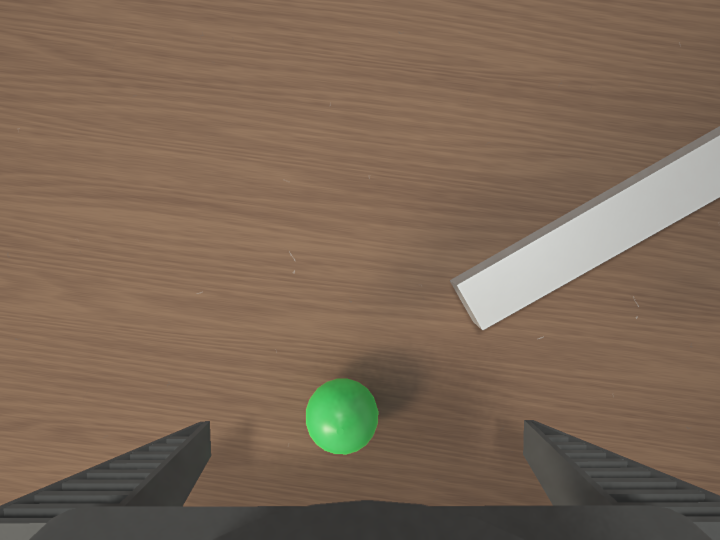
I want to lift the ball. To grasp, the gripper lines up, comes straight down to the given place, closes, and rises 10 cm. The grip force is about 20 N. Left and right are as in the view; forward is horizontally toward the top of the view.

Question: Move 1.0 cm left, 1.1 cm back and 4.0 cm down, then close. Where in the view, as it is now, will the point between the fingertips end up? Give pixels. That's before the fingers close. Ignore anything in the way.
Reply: (342, 420)

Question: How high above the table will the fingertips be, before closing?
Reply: 1.8 cm

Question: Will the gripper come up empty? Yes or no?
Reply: No

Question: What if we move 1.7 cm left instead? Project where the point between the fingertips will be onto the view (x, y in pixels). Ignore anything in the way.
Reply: (314, 437)

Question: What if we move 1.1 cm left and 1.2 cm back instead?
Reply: (331, 474)

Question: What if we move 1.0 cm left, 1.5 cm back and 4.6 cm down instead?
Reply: (342, 422)

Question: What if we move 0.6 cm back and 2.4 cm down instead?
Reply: (366, 425)
